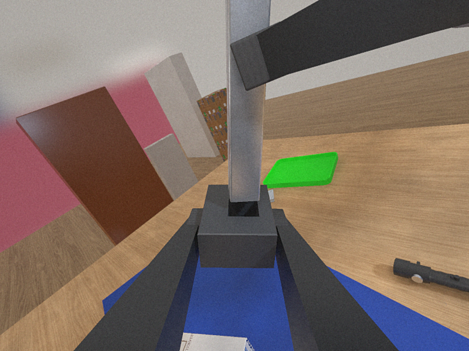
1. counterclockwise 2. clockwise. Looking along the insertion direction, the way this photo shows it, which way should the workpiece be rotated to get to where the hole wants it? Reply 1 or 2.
2

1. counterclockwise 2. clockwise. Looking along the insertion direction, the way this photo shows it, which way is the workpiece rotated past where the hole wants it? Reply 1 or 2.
1

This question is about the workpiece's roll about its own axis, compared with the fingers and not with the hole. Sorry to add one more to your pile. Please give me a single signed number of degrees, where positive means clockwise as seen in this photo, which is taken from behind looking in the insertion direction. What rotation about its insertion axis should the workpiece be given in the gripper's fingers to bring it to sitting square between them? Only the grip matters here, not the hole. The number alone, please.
6.2

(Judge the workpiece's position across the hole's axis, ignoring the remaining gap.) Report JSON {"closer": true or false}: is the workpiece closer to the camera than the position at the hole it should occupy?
{"closer": false}
